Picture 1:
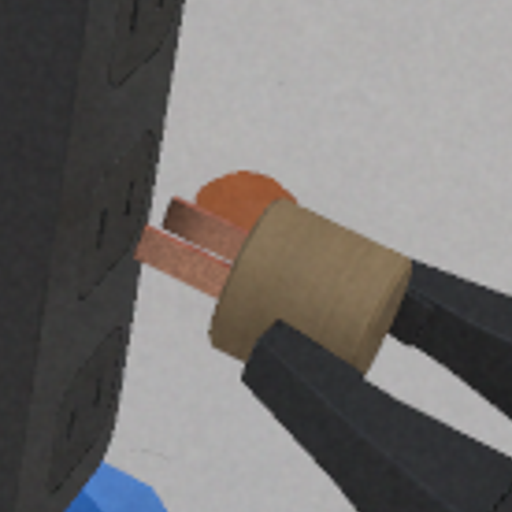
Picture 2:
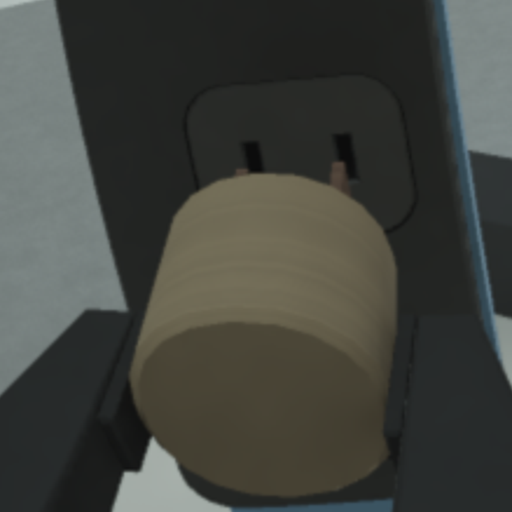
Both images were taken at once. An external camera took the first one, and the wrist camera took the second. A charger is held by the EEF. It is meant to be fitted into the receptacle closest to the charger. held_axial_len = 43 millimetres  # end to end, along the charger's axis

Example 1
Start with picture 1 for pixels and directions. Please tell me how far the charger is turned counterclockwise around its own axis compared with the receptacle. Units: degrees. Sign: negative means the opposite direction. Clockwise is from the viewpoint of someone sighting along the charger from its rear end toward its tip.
0.0
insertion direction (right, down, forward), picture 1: [-0.92, -0.27, 0.28]
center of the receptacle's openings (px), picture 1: (116, 213)
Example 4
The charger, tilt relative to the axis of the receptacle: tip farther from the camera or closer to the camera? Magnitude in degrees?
closer, 3.3 degrees
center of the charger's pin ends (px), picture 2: (294, 184)
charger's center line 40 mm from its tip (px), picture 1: (364, 329)
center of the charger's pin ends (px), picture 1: (153, 225)
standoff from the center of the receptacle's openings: 7 mm
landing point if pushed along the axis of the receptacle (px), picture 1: (116, 213)
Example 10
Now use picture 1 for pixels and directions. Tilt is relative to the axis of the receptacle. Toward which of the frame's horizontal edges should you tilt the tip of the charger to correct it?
Toward the bottom edge
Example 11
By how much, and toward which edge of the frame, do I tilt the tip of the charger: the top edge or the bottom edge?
8.4° toward the bottom edge
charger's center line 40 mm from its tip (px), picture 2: (264, 398)
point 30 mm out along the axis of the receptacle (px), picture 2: (276, 270)
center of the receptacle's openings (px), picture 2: (300, 163)
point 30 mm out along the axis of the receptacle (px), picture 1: (280, 265)
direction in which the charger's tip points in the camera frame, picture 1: [-0.88, -0.41, 0.24]
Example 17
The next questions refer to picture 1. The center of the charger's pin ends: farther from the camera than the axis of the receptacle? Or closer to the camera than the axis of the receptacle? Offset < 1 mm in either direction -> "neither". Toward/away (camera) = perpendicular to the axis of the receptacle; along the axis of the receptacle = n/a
neither
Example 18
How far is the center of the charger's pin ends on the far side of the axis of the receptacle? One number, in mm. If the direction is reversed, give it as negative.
0
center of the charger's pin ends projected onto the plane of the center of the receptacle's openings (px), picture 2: (299, 163)
